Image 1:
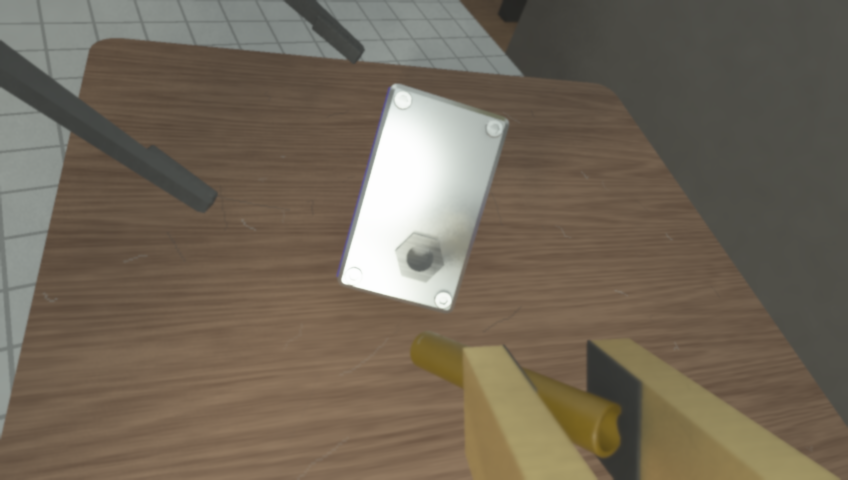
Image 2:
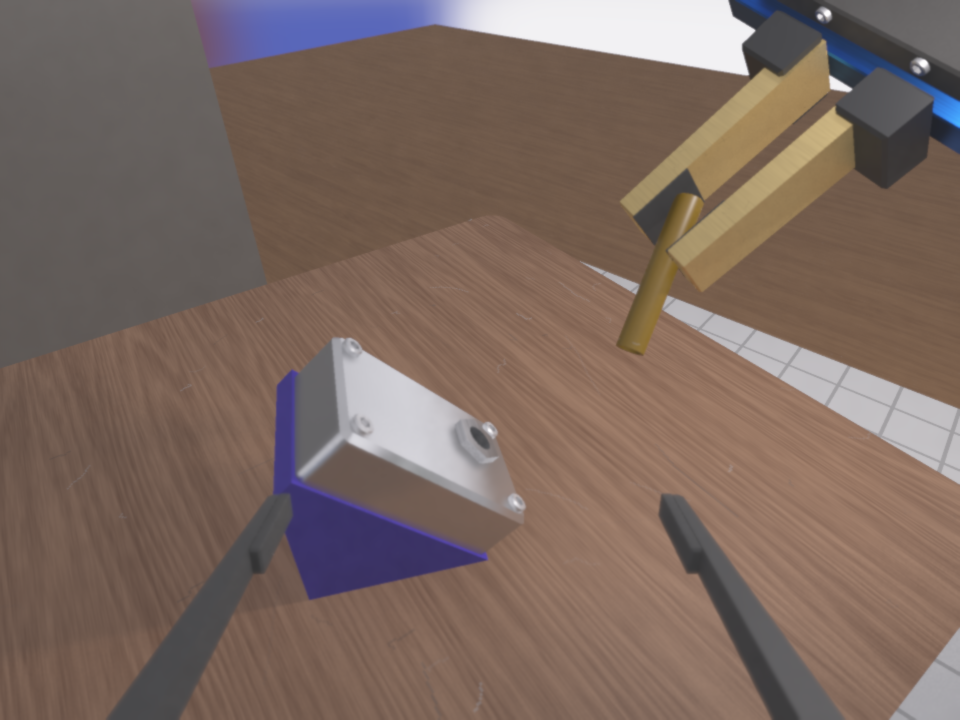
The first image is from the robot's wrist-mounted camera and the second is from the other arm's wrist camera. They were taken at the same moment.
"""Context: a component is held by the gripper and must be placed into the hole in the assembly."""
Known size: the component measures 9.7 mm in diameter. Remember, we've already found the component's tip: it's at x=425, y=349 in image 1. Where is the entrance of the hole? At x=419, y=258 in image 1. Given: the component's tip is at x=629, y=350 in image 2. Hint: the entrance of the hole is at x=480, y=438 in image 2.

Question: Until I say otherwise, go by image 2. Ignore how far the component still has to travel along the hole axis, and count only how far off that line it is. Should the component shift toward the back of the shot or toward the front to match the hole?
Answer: Toward the front
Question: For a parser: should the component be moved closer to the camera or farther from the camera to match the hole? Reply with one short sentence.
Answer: It should be moved closer to the camera.
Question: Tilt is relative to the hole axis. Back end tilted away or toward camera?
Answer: away
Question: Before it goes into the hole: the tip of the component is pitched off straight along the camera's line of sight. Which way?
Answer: Toward the lens
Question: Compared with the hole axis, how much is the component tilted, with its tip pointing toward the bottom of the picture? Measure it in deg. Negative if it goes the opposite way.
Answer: +28
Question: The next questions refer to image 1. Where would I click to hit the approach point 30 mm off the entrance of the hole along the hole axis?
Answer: x=427, y=274
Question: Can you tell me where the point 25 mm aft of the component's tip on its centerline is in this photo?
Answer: x=493, y=379
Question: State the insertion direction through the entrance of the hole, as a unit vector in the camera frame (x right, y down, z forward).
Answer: [-0.08, -0.12, 0.99]
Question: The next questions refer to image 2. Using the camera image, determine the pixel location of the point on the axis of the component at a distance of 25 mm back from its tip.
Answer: x=657, y=280
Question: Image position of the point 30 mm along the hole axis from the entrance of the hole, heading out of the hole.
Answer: x=544, y=383
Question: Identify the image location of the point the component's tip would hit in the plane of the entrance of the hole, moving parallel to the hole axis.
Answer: x=506, y=451
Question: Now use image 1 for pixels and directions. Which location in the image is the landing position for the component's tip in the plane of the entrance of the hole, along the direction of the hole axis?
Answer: x=411, y=297
